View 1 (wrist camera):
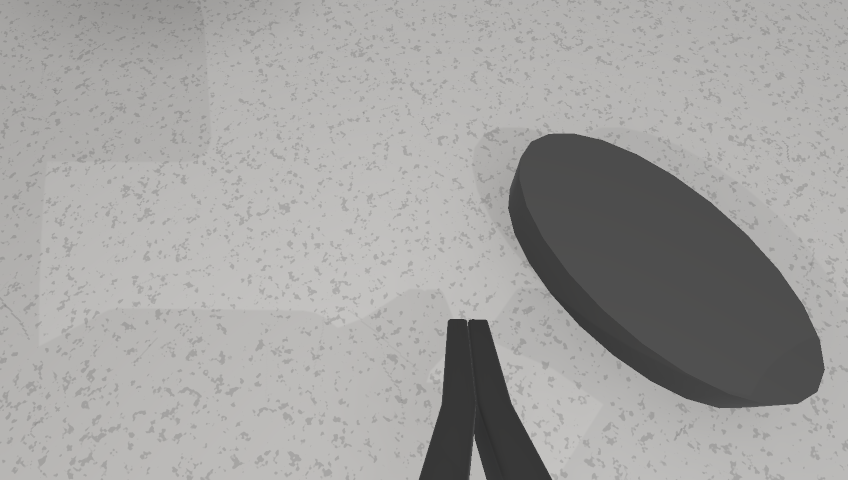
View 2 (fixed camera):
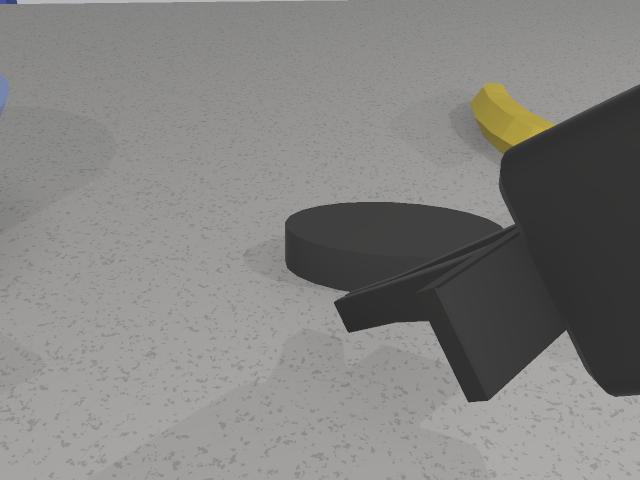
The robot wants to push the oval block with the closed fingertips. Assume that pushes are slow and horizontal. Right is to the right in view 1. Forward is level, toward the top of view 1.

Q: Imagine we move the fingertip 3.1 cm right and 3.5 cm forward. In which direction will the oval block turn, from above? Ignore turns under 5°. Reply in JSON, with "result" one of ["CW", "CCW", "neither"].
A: {"result": "CW"}
